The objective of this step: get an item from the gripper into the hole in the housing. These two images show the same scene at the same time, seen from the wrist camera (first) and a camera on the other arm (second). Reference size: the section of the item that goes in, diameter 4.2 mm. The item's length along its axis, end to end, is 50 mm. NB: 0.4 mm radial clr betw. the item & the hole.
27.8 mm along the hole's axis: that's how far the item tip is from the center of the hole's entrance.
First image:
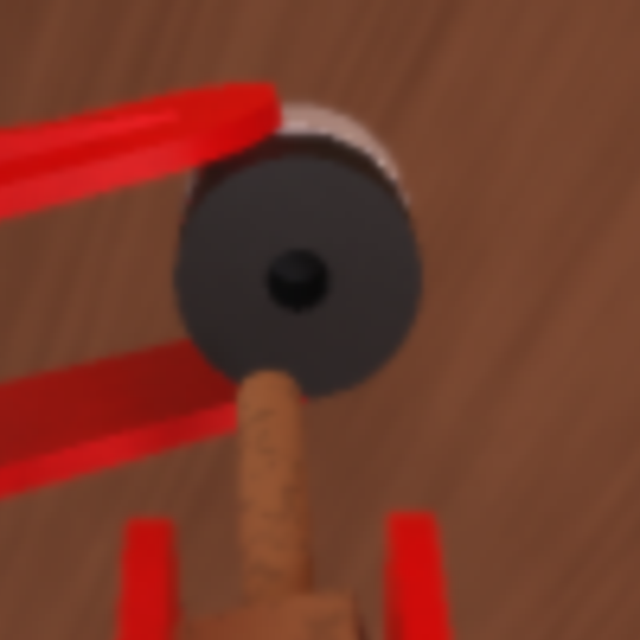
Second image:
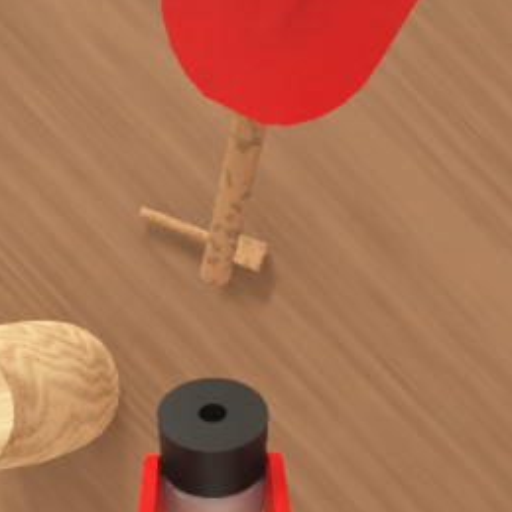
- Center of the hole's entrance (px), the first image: (298, 280)
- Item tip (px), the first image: (269, 399)
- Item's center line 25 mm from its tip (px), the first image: (279, 606)
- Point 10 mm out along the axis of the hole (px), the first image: (300, 313)
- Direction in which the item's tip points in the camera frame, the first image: [-0.06, -0.54, 0.84]
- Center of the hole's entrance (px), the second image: (212, 412)
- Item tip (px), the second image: (214, 275)
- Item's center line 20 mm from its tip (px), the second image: (246, 137)
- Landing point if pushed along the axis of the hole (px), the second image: (216, 423)
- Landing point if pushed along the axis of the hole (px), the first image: (268, 296)
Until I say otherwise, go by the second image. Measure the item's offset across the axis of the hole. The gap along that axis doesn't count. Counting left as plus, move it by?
0.6 mm
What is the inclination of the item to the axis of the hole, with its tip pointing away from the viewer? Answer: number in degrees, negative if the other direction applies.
+2
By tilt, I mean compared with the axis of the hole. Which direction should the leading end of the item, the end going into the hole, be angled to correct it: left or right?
right
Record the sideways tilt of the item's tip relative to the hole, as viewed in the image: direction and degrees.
Left, 12°
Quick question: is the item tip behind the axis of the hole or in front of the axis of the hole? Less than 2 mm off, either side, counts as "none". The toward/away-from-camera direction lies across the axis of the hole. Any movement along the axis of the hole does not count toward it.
In front
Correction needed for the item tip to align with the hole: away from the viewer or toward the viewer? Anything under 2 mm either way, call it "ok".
Away
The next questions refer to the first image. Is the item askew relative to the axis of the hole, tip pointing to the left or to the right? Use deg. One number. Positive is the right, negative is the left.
-1
